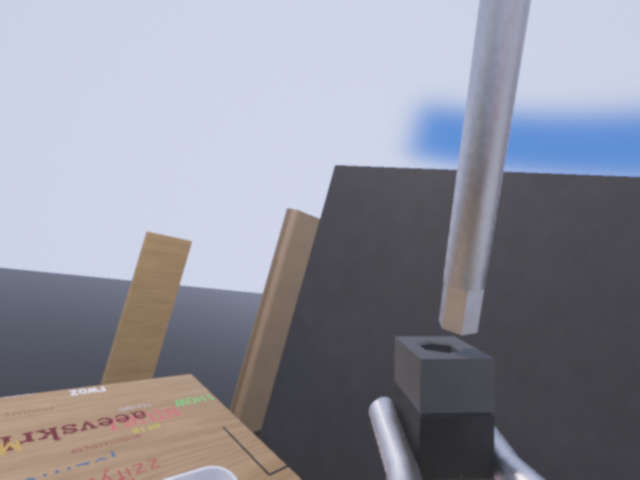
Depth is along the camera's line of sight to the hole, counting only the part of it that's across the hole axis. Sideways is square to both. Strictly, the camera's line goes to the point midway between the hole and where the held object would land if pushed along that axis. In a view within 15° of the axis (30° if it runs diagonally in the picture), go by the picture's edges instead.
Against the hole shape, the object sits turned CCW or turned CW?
CW

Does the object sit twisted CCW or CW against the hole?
It sits twisted 15° CW.

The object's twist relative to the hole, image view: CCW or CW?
CW

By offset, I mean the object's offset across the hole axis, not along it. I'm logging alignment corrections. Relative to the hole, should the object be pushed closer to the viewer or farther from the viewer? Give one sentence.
It should be pushed farther from the viewer.

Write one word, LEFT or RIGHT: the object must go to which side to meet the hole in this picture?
LEFT

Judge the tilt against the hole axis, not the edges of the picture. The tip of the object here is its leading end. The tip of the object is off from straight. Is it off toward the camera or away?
away

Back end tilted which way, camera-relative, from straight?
Toward the camera.

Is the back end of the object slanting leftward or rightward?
It slants rightward.

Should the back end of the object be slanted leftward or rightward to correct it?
It should be slanted leftward.

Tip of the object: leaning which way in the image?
Left
